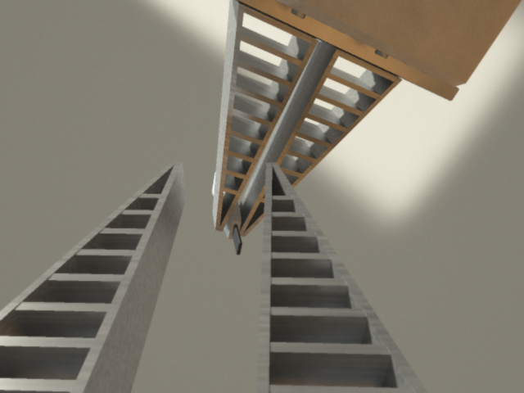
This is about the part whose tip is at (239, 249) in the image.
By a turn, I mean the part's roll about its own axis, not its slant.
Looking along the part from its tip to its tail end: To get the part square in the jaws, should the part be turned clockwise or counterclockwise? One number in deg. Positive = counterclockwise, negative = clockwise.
-13
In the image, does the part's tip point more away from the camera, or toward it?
Toward
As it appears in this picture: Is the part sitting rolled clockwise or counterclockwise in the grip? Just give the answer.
Counterclockwise
